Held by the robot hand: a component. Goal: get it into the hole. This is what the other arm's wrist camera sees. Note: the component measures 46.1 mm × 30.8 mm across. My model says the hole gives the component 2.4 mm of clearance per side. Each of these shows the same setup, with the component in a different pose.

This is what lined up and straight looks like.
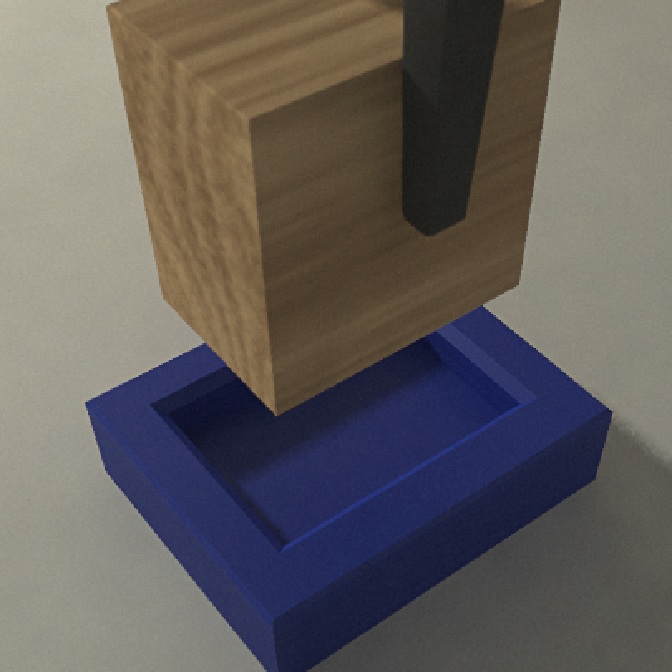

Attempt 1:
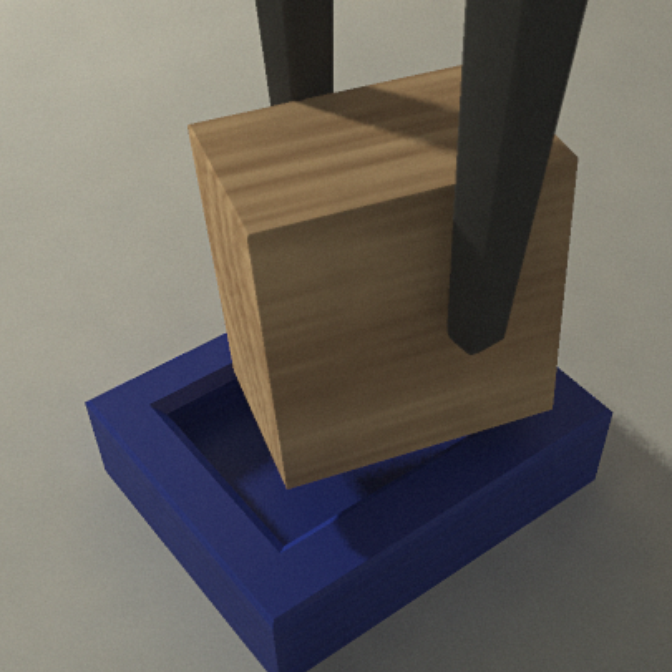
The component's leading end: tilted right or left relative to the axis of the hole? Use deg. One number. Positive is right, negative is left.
3
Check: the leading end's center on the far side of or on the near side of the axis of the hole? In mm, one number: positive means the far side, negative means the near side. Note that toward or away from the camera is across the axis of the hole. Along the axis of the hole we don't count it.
-1.5
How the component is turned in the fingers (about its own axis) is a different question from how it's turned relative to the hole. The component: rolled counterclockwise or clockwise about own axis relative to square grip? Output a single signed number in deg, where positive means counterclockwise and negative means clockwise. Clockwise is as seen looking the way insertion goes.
-17
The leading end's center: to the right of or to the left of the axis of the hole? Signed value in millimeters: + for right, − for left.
7.5
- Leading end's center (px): [389, 390]
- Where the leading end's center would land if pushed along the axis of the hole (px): [388, 407]

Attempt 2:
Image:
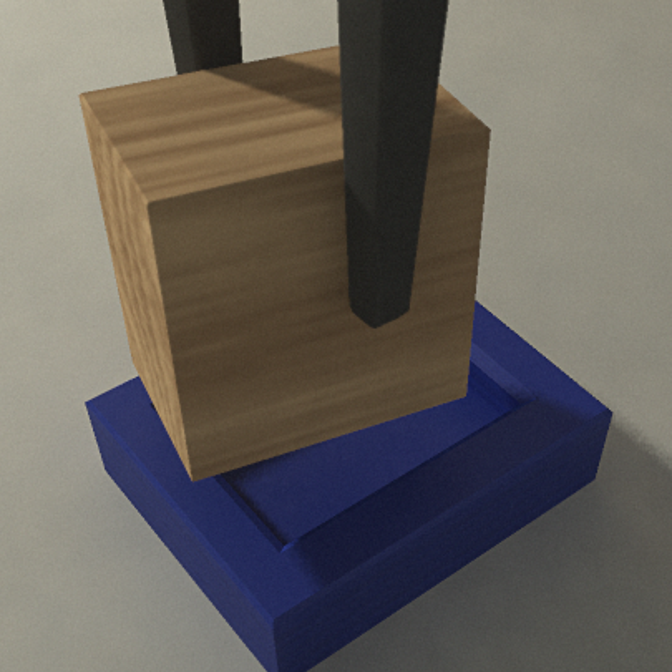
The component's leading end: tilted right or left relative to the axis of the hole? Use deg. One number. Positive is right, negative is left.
0
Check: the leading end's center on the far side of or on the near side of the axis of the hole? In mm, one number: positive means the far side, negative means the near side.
-4.3
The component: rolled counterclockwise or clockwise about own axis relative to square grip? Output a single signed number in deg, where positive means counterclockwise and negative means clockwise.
-12
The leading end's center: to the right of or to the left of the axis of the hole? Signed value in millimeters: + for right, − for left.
-7.9
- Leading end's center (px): [297, 380]
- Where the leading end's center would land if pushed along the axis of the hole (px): [300, 421]

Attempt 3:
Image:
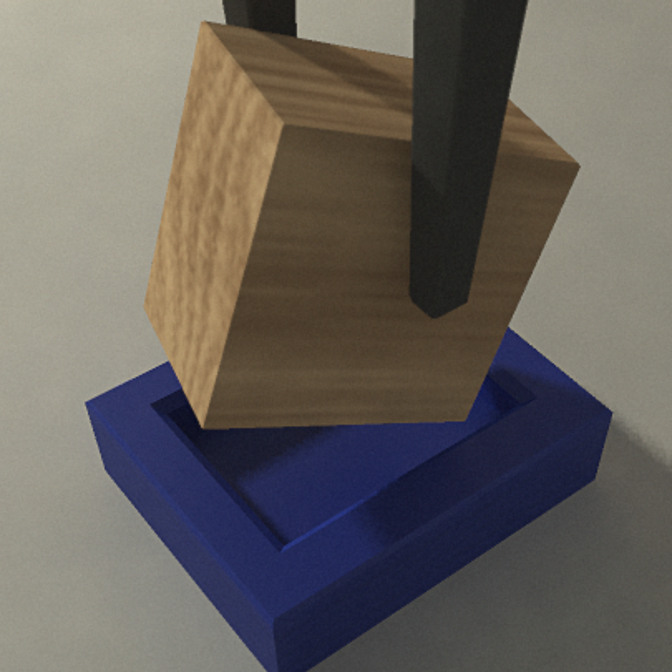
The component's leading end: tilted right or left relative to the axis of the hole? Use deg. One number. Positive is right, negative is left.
-18
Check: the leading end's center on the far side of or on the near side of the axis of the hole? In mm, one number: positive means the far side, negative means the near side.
-2.6
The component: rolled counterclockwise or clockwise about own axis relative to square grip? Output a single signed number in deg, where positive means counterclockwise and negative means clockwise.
-14
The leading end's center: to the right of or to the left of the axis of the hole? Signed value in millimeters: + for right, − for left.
-6.4
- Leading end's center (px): [306, 366]
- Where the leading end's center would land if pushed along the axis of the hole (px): [309, 413]

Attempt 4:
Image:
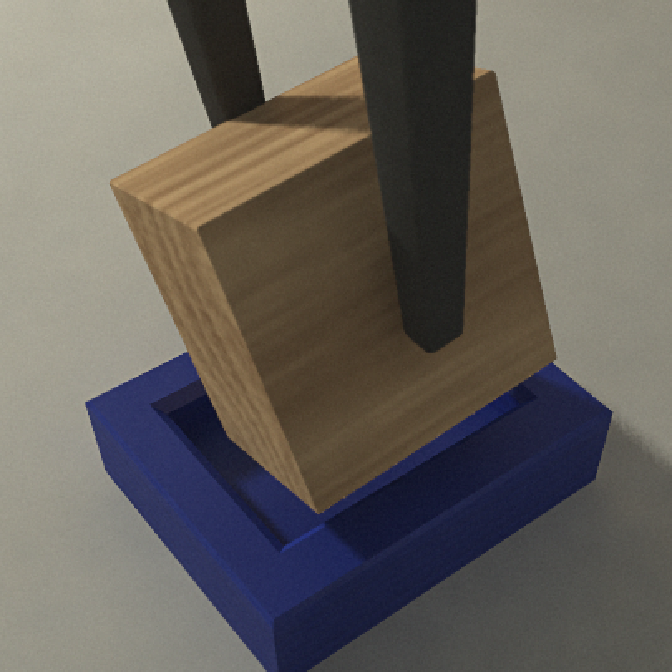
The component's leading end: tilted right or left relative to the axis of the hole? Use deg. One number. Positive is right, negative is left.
17
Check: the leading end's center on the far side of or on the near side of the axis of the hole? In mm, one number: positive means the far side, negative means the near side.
-8.4
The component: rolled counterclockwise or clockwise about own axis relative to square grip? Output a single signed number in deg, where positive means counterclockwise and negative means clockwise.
-2
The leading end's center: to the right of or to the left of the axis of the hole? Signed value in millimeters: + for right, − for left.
7.3
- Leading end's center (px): [388, 400]
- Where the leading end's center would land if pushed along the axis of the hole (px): [387, 437]
